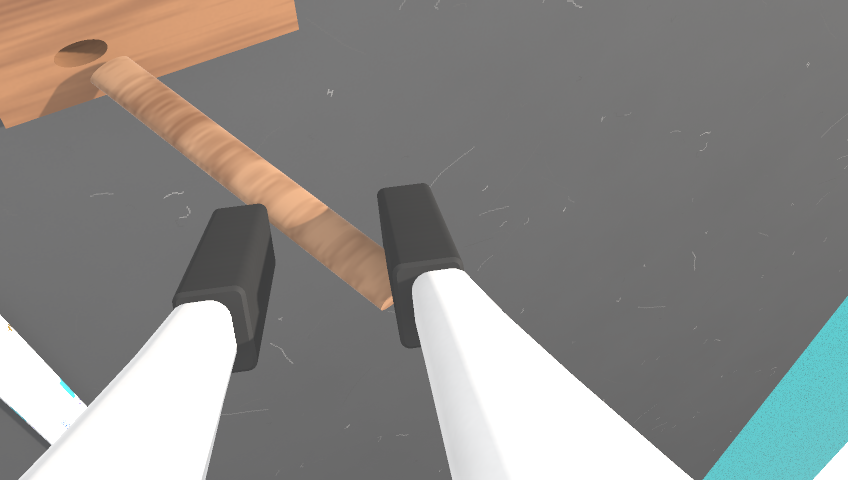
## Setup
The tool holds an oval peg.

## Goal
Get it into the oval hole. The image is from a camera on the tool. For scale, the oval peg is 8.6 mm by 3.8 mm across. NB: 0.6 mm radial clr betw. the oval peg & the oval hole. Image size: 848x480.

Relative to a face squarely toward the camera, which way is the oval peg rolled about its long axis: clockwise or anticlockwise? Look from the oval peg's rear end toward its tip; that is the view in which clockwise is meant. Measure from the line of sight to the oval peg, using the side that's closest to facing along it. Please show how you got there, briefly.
Across its tip, its midline runs from (90, 81) to (128, 58)
Square to the camera, that would run from (95, 87) to (124, 52)
So it's rolled about 27° clockwise
=> clockwise
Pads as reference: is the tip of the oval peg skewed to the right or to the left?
left
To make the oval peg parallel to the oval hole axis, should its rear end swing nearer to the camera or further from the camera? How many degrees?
nearer, 8 degrees
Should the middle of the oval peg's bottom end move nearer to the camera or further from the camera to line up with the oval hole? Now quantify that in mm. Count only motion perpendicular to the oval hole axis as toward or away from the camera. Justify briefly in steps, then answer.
Tip at (109, 69), oval hole at (81, 53)
Gap along the axis ≈ 3.8 mm
Pushed straight in, it lands at (104, 58)
Its miss has a component of 13.4 px further from the camera
Scale that way ≈ 4.77 px/mm
Offset = 13.4 / 4.77 = 2.8 mm
=> nearer, 2.8 mm
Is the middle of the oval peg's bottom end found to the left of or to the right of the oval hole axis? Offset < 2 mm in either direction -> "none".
right
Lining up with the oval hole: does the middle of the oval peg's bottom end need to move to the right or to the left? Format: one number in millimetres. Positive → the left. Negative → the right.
3.4
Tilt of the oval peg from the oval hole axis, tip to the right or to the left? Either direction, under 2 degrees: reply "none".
left
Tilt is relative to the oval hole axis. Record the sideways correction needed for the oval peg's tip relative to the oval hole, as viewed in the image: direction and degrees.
Right, 20°
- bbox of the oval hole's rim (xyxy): [53, 39, 107, 67]
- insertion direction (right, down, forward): [-0.47, -0.65, 0.59]
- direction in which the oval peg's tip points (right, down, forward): [-0.75, -0.55, 0.36]
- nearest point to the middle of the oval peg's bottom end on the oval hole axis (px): (86, 64)
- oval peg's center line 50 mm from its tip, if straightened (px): (197, 249)
